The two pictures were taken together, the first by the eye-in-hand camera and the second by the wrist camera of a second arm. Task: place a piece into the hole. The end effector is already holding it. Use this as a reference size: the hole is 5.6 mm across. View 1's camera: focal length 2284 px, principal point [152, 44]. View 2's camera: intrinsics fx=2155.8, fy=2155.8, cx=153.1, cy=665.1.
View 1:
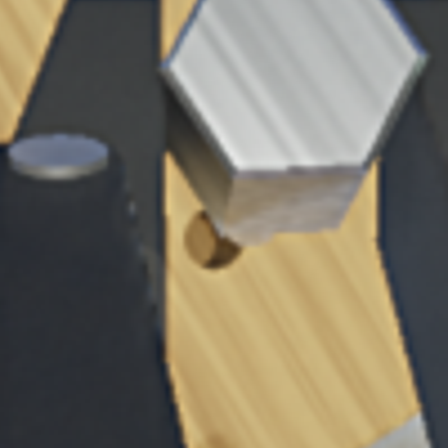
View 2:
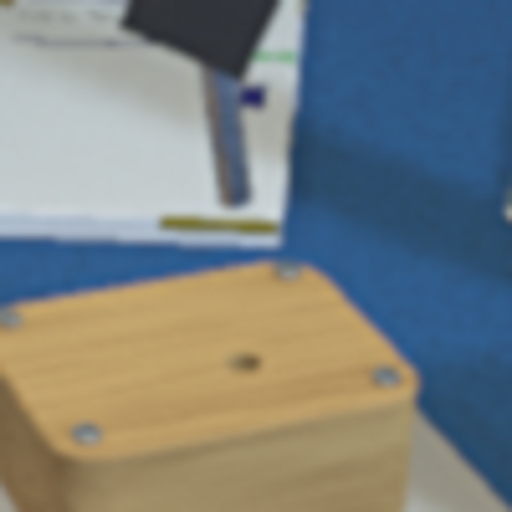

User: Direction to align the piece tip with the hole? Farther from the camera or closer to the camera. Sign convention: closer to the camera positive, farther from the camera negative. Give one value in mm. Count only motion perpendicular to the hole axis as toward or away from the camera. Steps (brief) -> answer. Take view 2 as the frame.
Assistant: Leading end at [236, 199], hole at [243, 362]
Gap along the axis ≈ 26.8 mm
Pushed straight in, it lands at [231, 368]
Its miss has a component of 6.2 px closer to the camera
Scale that way ≈ 3.33 px/mm
Offset = 6.2 / 3.33 = 1.9 mm
=> -1.9

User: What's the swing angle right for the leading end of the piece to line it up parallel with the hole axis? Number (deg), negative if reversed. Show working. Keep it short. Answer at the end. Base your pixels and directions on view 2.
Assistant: Leading end at [236, 199]
10 mm back along its center line: [227, 137]
If it were straight, that would be at [237, 131]
The difference has a component of 10.3 px left
At about 7.32 px/mm, that's 10.3 / 7.32 = 1.4 mm
Its rear end leans asin(1.4 / 10) = 8° that way, so its leading end points right
=> -8

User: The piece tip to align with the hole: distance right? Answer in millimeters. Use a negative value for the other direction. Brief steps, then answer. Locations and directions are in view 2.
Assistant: Leading end at [236, 199], hole at [243, 362]
Gap along the axis ≈ 26.8 mm
Pushed straight in, it lands at [231, 368]
Its miss has a component of 11.0 px left
Scale that way ≈ 6.78 px/mm
Offset = 11.0 / 6.78 = 1.6 mm
=> 1.6

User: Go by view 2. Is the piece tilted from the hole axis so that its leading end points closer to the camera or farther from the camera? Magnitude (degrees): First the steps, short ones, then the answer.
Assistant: Leading end at [236, 199]
10 mm back along its center line: [227, 137]
If it were straight, that would be at [237, 131]
The difference has a component of 4.1 px closer to the camera
At about 2.97 px/mm, that's 4.1 / 2.97 = 1.4 mm
Its rear end leans asin(1.4 / 10) = 8° that way, so its leading end points farther from the camera
=> 8° farther
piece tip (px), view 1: [251, 214]
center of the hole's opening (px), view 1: [214, 239]
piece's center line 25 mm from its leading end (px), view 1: [267, 157]
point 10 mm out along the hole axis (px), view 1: [235, 236]
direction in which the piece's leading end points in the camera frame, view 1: [0.00, 0.22, 0.97]
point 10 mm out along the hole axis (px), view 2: [244, 301]
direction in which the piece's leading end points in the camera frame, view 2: [0.15, 0.70, 0.70]
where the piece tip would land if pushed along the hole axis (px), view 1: [191, 223]

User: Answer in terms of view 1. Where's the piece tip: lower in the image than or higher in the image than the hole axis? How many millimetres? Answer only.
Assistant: 1.4 mm higher
